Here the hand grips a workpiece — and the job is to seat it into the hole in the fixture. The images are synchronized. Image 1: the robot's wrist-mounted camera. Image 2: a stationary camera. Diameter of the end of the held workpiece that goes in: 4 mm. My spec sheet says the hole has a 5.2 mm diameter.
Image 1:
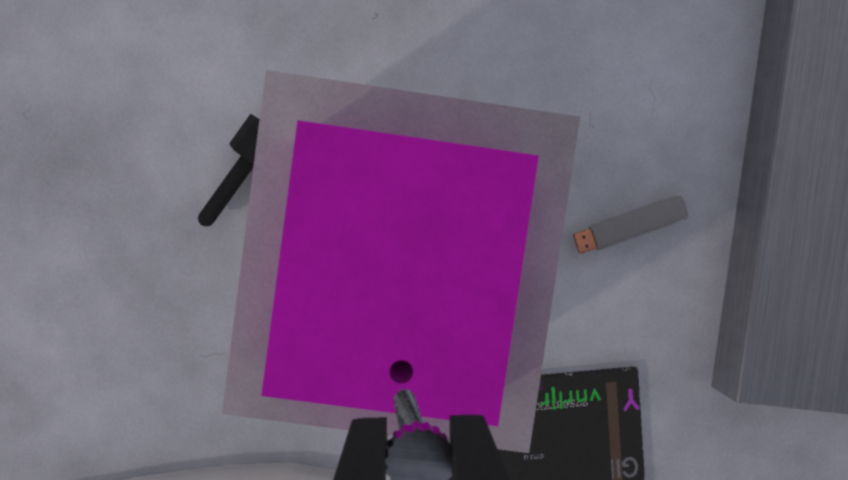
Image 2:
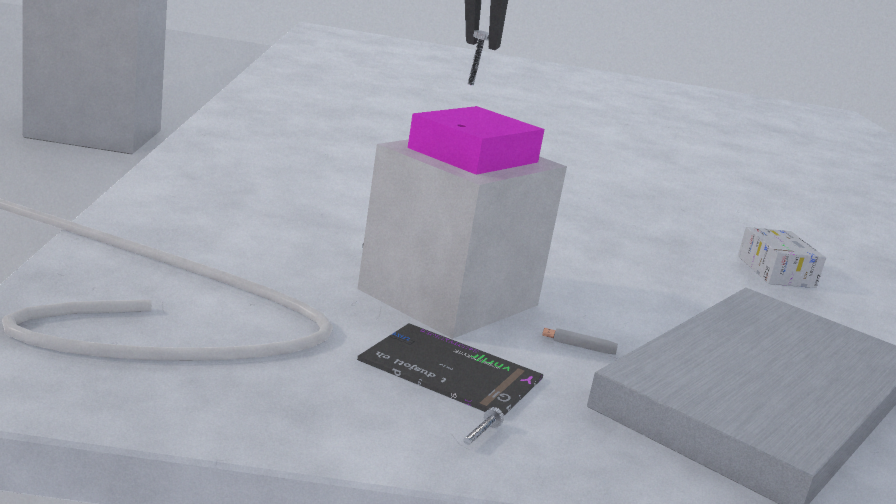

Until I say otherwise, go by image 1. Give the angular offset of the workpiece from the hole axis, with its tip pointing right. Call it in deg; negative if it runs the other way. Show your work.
Tip at [404, 399]
20 mm back along its center line: [414, 438]
If it were straight, that would be at [404, 439]
The difference has a component of 10.1 px right
At about 6.63 px/mm, that's 10.1 / 6.63 = 1.5 mm
Its back end leans asin(1.5 / 20) = 4° that way, so its tip points left
So: -4
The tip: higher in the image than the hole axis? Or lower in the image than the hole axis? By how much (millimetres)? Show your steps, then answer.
Tip at [404, 399], hole at [401, 371]
Gap along the axis ≈ 23.7 mm
Pushed straight in, it lands at [404, 365]
Its miss has a component of 6.2 px toward the top of the picture
Scale that way ≈ 4.56 px/mm
Offset = 6.2 / 4.56 = 1.4 mm
So: Higher, 1.4 mm
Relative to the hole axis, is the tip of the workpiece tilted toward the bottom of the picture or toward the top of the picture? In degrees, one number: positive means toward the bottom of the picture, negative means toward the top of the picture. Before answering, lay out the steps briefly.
Tip at [404, 399]
20 mm back along its center line: [414, 438]
If it were straight, that would be at [404, 439]
The difference has a component of 1.0 px toward the top of the picture
At about 6.5 px/mm, that's 1.0 / 6.5 = 0.2 mm
Its back end leans asin(0.2 / 20) = 1° that way, so its tip points toward the bottom of the picture
So: +1
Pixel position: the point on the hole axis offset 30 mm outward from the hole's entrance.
[400, 418]
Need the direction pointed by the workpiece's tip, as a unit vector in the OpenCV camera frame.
[-0.11, -0.05, 0.99]
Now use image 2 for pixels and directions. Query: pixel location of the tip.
[470, 84]
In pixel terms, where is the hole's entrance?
[461, 125]
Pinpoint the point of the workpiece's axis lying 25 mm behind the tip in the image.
[481, 40]
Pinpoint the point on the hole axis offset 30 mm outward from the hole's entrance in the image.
[470, 73]
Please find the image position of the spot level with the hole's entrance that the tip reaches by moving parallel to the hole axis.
[463, 125]
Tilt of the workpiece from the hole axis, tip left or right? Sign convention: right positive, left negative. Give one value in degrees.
-4
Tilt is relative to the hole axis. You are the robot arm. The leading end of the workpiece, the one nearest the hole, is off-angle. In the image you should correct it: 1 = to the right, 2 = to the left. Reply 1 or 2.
1
